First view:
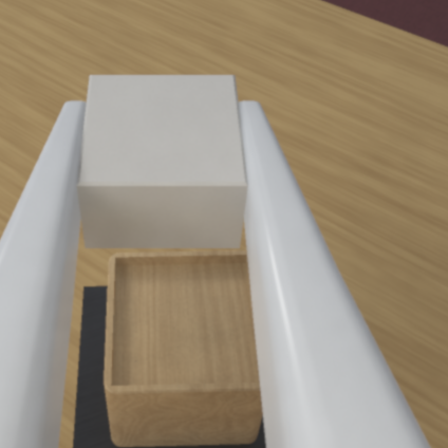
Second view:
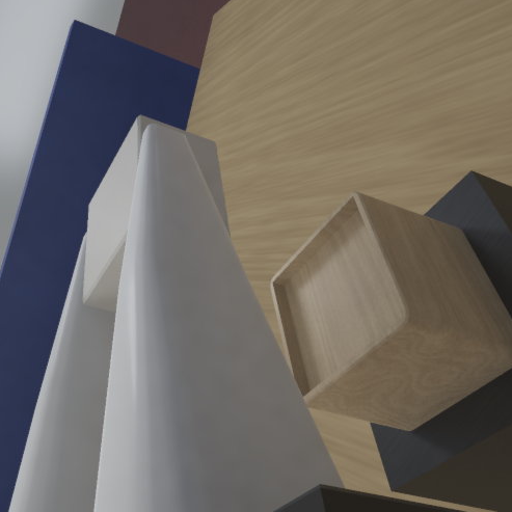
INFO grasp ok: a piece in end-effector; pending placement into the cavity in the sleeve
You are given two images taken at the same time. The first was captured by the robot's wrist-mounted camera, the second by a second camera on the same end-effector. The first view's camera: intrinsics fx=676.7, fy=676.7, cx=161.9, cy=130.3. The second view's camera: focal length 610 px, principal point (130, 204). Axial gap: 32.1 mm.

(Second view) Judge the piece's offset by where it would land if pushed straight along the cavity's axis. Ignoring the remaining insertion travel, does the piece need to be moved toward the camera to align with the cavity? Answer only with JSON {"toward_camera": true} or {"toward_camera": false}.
{"toward_camera": true}

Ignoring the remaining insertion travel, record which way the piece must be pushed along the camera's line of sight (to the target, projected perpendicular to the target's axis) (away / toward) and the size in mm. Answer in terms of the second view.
Toward, 13.1 mm

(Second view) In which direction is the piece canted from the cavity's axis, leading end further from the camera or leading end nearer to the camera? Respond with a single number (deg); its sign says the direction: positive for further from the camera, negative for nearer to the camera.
0.0

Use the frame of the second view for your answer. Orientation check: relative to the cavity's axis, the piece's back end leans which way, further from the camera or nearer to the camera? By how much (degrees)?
0.0°

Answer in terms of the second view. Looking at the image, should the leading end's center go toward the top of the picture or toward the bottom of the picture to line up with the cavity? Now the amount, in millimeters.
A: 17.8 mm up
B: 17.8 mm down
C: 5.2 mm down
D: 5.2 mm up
C

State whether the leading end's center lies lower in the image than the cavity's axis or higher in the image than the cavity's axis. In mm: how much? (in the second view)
higher, 5.2 mm

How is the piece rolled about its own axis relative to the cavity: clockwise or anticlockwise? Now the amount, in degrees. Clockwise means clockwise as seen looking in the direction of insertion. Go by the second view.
clockwise, 1.4°

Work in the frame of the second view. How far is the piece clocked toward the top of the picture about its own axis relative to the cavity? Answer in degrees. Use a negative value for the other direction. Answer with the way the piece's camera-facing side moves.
-1.4

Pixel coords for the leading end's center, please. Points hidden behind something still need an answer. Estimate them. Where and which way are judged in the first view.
(162, 190)

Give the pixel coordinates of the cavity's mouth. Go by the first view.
(184, 315)

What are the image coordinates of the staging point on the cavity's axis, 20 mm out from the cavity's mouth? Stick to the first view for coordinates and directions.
(186, 269)

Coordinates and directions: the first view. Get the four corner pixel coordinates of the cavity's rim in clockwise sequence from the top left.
(115, 257), (247, 254), (264, 382), (111, 385)

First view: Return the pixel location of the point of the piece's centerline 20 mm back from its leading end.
(162, 127)

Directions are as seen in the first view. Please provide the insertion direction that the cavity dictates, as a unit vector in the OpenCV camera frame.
[0.00, 0.71, 0.70]

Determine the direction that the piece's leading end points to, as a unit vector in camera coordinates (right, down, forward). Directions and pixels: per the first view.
[0.00, 0.71, 0.70]

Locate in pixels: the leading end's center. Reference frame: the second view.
(190, 233)

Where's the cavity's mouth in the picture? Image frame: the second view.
(326, 296)

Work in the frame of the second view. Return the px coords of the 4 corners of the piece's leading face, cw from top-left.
(216, 145), (231, 241), (165, 321), (160, 226)

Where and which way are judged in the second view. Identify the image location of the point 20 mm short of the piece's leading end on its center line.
(114, 209)

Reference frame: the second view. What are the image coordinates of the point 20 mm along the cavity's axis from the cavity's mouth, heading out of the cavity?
(253, 275)

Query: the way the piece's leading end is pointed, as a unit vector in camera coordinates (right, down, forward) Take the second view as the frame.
[0.92, 0.29, 0.28]

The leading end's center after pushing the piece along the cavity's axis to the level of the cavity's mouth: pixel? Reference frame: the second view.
(302, 267)

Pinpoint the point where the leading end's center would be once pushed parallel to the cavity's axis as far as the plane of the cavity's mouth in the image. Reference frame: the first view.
(162, 270)
